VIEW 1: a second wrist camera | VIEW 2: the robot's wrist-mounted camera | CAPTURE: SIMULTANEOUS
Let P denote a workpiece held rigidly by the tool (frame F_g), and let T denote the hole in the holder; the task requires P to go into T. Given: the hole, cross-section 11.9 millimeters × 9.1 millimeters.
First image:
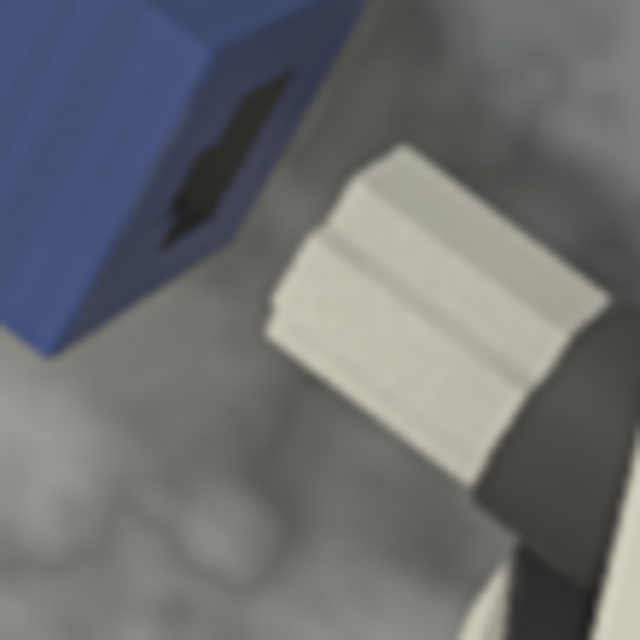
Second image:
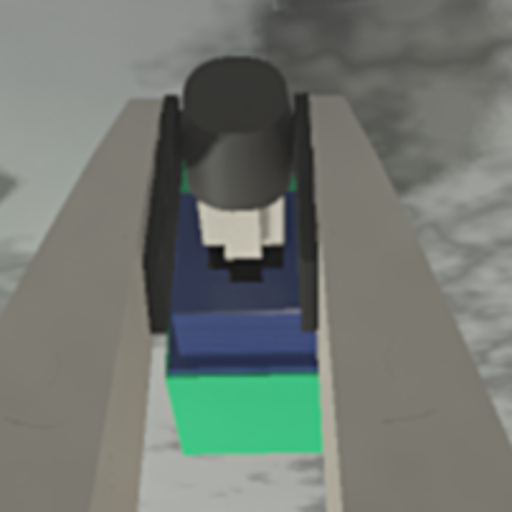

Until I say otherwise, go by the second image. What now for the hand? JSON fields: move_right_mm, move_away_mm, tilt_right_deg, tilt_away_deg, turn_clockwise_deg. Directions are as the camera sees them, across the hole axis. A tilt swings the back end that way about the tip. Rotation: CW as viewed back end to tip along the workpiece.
{"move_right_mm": 0.1, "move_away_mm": 0.0, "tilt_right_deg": 0, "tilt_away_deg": 0, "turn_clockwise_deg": 0}
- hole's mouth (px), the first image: (226,160)
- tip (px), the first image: (332,238)
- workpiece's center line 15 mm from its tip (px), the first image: (543,394)
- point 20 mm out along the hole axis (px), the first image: (507,369)
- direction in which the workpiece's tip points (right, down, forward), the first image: [-0.80, -0.60, 0.00]
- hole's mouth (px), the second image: (245,249)
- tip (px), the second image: (243,225)
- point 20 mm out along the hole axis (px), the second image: (241,181)
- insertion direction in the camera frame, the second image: [0.01, 0.58, 0.82]
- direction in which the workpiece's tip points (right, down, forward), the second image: [0.01, 0.58, 0.82]
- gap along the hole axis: 7.5 mm
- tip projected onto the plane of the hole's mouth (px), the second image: (245,249)
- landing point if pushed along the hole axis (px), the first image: (227,159)
